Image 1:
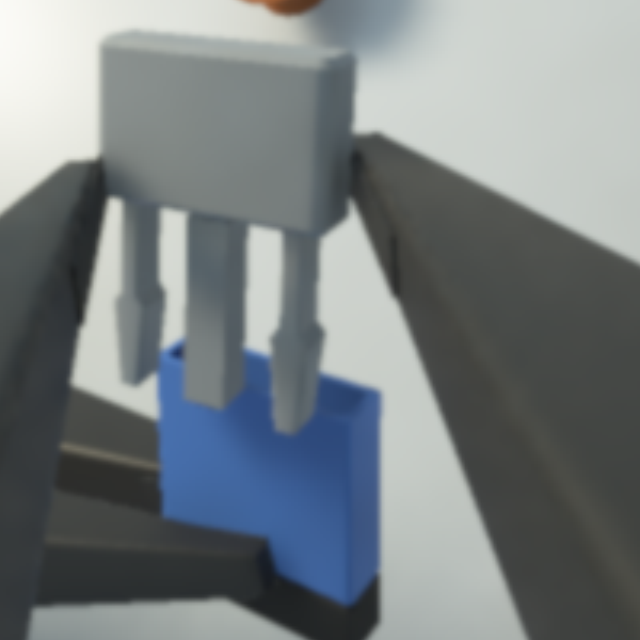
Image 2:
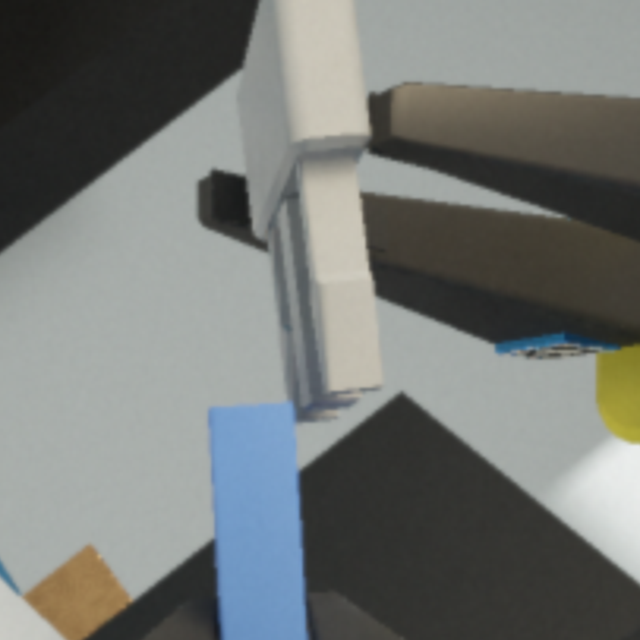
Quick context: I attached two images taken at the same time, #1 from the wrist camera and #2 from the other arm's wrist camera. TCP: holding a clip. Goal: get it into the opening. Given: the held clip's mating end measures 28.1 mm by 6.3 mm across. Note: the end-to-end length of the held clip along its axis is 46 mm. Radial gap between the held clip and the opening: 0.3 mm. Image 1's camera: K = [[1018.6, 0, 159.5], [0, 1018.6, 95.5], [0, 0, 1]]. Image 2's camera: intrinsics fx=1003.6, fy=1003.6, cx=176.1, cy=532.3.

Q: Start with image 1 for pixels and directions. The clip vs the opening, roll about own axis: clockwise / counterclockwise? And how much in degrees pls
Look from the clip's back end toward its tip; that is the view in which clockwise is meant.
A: 8 degrees counterclockwise
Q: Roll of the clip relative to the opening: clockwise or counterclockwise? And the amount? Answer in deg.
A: 8 degrees counterclockwise
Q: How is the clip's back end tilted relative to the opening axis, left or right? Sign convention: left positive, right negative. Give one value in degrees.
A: -3
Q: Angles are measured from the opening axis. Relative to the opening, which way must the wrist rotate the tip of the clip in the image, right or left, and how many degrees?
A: Right, 3 degrees
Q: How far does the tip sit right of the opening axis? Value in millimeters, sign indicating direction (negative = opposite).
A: -6.7
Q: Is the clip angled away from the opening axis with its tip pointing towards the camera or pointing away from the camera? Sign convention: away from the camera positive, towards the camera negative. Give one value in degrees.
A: -2
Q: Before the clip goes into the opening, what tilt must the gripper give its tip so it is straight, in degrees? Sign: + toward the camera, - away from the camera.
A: -2°
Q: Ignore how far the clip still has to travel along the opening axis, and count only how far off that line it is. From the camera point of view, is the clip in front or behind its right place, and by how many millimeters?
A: In front, 7.4 mm
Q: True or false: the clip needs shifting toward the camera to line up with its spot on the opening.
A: False
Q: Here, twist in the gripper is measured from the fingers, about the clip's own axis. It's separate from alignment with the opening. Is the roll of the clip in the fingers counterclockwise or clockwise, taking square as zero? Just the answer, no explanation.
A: Clockwise
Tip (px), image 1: (213, 397)
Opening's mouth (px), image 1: (263, 372)
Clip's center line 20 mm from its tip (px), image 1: (217, 251)
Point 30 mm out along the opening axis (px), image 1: (257, 163)
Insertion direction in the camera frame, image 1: [0.05, 0.97, 0.24]
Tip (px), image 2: (332, 407)
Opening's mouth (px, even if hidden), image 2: (251, 419)
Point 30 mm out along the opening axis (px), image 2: (237, 176)
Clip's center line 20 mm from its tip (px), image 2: (312, 244)
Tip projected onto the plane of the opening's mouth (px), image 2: (332, 413)
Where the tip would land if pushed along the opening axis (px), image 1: (214, 402)
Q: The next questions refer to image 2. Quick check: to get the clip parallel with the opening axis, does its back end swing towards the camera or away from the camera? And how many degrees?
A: 1 degree towards
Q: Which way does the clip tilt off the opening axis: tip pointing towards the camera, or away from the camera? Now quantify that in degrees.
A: 1 degree towards
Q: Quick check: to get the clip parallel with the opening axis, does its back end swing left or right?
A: Right
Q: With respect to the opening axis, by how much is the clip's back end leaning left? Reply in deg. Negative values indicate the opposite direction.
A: 4
